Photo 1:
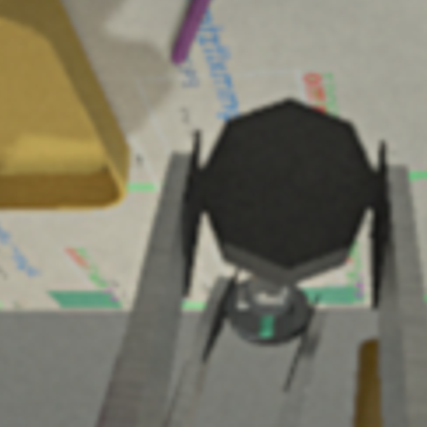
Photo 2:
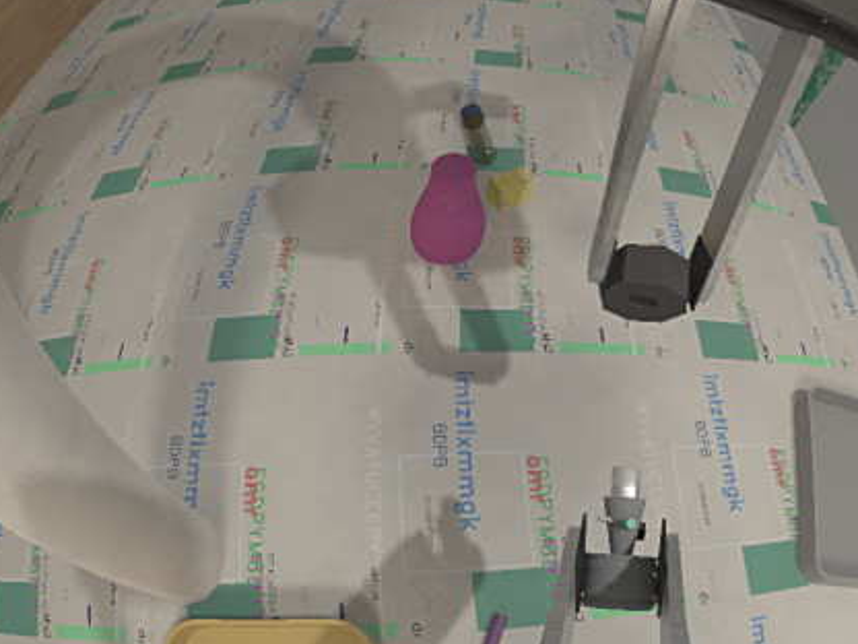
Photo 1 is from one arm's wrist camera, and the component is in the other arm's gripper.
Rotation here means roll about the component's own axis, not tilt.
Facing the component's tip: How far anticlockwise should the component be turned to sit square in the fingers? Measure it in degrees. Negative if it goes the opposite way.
-14
